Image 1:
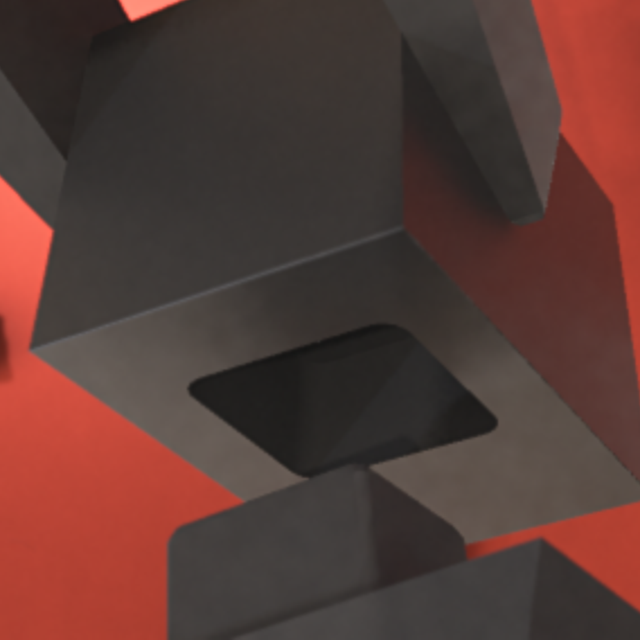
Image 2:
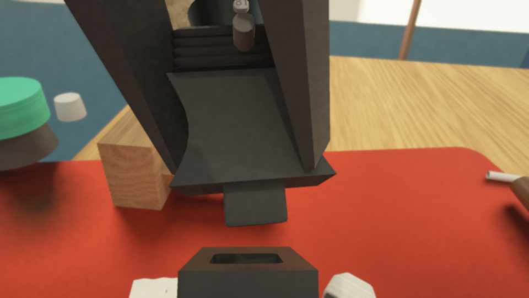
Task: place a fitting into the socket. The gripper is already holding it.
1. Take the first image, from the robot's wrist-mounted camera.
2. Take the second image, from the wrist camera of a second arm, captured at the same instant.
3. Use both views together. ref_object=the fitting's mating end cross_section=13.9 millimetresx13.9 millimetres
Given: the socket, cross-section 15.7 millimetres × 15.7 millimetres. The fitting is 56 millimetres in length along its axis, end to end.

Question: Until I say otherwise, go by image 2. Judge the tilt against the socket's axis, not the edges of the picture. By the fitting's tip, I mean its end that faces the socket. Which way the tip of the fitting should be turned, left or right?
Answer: It should be turned to the left.
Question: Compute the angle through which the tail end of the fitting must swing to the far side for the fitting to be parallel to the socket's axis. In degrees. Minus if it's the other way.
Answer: -3.7
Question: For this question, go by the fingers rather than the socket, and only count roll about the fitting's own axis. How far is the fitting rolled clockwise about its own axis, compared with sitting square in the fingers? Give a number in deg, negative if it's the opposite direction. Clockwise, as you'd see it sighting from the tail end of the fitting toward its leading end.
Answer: -31.0
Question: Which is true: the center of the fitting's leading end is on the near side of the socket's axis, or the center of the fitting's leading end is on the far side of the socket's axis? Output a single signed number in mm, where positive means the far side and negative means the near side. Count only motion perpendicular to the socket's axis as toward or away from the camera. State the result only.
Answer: 0.9
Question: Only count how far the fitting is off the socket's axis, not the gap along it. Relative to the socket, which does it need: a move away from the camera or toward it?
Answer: toward
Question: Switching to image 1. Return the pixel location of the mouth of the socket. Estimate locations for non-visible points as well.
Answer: (346,407)
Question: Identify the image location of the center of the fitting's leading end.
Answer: (319,530)
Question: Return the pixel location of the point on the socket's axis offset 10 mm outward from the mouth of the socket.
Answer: (343,558)
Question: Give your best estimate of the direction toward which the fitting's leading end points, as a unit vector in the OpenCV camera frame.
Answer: [-0.13, -0.73, 0.67]
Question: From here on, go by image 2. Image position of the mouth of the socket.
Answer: (246,258)
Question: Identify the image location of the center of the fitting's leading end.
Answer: (256,224)
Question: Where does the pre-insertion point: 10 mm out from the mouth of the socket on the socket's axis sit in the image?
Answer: (246,213)
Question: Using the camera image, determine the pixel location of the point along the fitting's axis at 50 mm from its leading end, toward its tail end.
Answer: (241,35)
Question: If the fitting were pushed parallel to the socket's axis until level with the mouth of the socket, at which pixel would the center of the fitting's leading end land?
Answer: (255,257)
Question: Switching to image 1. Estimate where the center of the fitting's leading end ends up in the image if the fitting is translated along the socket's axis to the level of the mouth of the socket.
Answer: (323,421)
